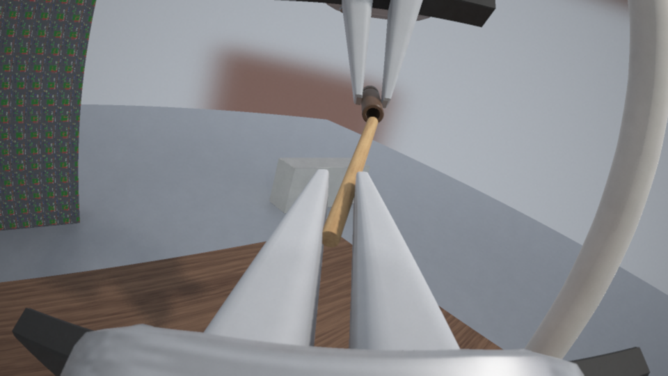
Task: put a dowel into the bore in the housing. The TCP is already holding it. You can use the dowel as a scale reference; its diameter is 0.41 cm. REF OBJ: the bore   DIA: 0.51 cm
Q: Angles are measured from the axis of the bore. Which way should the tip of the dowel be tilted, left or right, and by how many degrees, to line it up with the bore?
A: Left, 9.5 degrees
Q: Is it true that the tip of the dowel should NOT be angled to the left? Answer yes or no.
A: no
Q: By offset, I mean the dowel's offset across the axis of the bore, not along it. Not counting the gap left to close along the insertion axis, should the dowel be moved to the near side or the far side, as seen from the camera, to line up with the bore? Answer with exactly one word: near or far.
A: near
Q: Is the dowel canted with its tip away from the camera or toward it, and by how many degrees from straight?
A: Tip away from the camera, 2.3°
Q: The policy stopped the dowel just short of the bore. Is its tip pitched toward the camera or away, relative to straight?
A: Its tip is pitched away from the camera.
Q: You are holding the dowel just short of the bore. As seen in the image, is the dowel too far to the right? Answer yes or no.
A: No
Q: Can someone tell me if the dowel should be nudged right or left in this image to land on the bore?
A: It should be nudged right.
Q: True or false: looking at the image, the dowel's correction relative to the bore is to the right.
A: True
